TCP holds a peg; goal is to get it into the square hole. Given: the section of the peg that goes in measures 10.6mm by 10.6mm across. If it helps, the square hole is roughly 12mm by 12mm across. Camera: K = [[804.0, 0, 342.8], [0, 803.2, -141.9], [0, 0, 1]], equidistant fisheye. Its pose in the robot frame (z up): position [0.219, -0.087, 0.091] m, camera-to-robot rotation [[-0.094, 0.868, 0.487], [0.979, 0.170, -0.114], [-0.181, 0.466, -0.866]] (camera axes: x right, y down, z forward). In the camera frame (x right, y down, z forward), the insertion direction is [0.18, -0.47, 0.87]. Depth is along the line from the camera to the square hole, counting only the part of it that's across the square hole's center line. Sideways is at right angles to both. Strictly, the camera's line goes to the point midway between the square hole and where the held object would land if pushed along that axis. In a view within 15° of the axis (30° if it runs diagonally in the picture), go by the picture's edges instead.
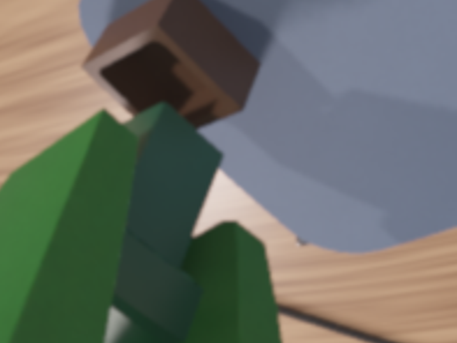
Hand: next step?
Move the peg 3.8 mm left and 6.4 mm toward the camera. Then slide it straight in.

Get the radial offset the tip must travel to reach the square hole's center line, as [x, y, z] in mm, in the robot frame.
[-7.3, -1.4, 0.0]

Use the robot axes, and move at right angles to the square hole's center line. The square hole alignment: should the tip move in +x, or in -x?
-x

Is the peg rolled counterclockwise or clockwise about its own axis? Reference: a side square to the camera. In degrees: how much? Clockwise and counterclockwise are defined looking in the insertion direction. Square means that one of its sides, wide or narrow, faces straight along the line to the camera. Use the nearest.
Clockwise, 26 degrees

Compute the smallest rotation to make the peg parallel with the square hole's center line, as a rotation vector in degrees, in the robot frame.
[0, 0, 0]
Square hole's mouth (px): [159, 89]
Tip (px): [168, 141]
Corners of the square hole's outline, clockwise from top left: [94, 71], [157, 37], [227, 106], [161, 134]
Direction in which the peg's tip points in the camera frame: [0.18, -0.47, 0.87]
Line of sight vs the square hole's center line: 50 degrees
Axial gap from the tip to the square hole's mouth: 1.8 mm
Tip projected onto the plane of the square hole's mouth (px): [173, 131]
